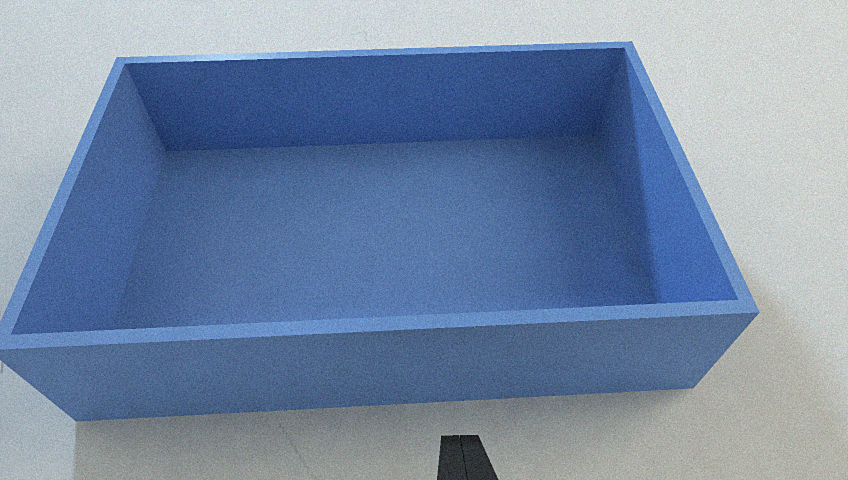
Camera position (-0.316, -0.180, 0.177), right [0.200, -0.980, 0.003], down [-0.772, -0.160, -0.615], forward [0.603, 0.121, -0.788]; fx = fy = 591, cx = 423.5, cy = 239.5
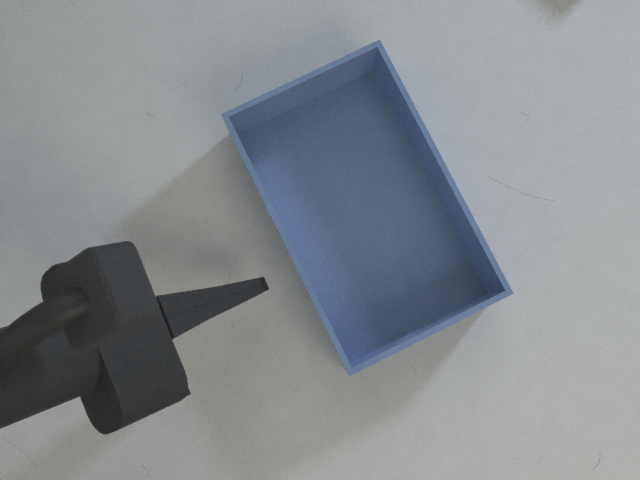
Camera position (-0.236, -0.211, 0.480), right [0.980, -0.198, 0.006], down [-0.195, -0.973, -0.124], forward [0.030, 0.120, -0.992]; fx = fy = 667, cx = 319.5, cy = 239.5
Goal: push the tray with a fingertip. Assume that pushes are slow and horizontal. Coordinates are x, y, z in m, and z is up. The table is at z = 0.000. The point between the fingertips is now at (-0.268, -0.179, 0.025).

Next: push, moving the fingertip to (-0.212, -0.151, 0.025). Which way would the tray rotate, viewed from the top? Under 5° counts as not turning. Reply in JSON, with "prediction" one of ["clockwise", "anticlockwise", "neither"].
{"prediction": "neither"}
